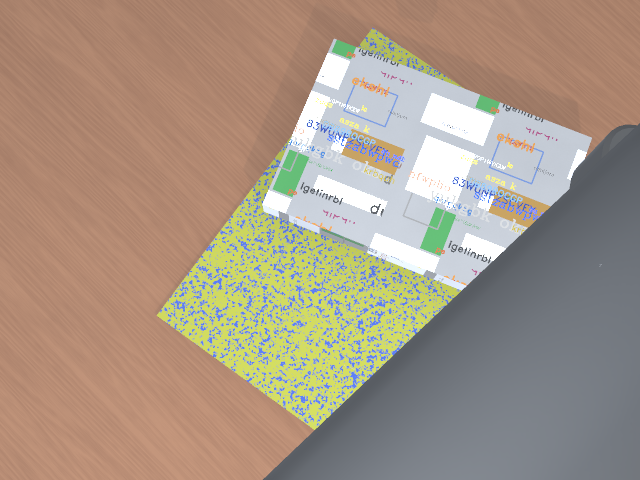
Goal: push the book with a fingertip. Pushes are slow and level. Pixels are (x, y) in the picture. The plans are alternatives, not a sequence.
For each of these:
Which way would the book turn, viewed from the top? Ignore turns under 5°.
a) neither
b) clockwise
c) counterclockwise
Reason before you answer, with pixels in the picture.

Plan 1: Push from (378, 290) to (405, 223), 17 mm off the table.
Center of mass: (426, 174)
Looking along the push, its line passes 2 mm left of the center of mass.
That leaves almost no lever to turn it.
Answer: a

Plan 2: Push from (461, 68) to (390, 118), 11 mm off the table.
Center of mass: (426, 174)
Looking along the push, its line passes 48 mm right of the center of mass.
Pushing on the right turns it counterclockwise.
Answer: c

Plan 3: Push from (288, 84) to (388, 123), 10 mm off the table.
Center of mass: (426, 174)
Looking along the push, its line passes 25 mm left of the center of mass.
Pushing on the left turns it clockwise.
Answer: b
